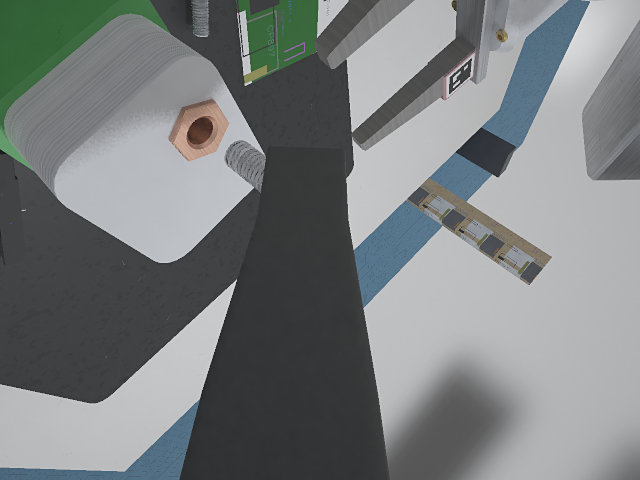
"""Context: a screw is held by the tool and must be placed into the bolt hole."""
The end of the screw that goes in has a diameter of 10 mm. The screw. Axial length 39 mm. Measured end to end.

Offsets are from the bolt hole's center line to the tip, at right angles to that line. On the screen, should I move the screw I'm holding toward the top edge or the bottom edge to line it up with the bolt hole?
bottom
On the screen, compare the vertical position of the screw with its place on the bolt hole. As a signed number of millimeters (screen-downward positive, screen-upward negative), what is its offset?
-1.7 mm
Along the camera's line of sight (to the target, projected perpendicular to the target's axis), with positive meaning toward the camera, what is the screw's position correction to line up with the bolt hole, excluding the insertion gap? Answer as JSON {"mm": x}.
{"mm": -3.4}
